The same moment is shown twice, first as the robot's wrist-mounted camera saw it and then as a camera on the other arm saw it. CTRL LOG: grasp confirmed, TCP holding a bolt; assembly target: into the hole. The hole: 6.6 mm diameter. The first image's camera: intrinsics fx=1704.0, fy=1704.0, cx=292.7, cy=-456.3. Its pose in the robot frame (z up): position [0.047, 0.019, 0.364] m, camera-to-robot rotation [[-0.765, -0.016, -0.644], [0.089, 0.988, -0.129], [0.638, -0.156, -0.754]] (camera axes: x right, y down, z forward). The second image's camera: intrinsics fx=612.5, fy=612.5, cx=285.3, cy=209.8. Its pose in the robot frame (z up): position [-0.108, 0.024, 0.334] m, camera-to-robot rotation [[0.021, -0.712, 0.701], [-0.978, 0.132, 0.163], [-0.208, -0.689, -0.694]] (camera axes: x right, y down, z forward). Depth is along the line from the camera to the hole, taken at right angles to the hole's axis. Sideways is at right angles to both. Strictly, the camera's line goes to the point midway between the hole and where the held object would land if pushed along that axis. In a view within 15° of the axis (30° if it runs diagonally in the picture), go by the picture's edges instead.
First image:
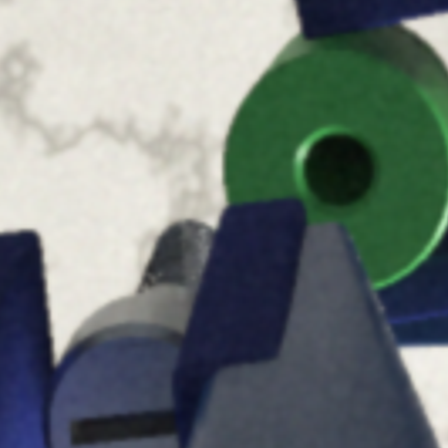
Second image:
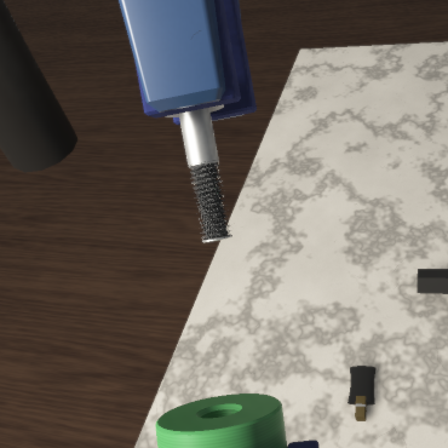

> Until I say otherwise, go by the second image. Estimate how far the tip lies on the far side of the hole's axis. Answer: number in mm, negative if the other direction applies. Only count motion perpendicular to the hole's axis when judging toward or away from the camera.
7.5
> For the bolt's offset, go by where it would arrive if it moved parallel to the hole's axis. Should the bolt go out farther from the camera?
No
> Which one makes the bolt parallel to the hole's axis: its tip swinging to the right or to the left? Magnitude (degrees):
Left, 3°
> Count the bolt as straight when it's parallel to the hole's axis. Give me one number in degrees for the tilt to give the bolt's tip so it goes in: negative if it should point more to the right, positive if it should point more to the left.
+3°
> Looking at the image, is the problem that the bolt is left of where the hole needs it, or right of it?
It's right of it.
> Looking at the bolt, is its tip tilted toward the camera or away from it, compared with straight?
away
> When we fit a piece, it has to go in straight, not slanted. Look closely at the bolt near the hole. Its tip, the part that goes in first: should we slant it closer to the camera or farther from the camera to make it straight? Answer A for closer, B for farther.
A
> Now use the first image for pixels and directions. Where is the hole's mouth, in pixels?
(337, 171)
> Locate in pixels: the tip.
(190, 257)
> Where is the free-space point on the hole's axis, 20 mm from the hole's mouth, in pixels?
(312, 232)
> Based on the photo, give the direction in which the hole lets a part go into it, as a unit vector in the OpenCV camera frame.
[0.13, 0.12, 0.98]
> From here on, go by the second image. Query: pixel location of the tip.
(217, 239)
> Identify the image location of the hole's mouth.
(219, 410)
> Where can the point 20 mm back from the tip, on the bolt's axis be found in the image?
(198, 134)
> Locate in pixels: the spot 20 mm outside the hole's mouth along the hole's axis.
(205, 295)
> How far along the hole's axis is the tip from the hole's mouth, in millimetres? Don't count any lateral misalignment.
29.4 mm
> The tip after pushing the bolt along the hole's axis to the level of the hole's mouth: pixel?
(236, 397)
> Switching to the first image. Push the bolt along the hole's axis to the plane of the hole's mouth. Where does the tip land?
(249, 164)
